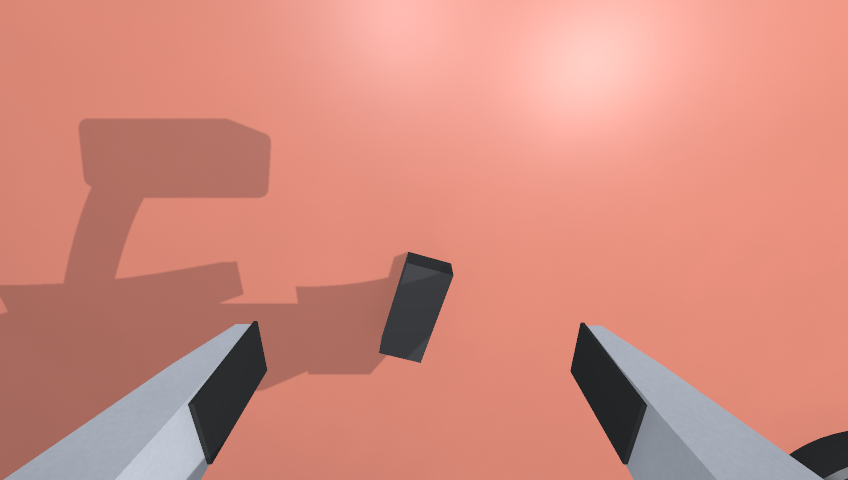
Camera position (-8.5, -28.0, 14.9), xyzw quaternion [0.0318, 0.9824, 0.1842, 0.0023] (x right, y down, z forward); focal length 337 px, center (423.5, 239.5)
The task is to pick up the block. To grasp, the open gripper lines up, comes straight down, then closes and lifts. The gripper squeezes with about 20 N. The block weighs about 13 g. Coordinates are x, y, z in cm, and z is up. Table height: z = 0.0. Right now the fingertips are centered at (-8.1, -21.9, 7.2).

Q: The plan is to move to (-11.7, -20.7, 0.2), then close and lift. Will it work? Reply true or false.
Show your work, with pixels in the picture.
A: Open fingertips: (406, 267) and (585, 268)
Their height above the table: 0.2 cm
Way in: a finger hits the block at (403, 292).
Answer: false
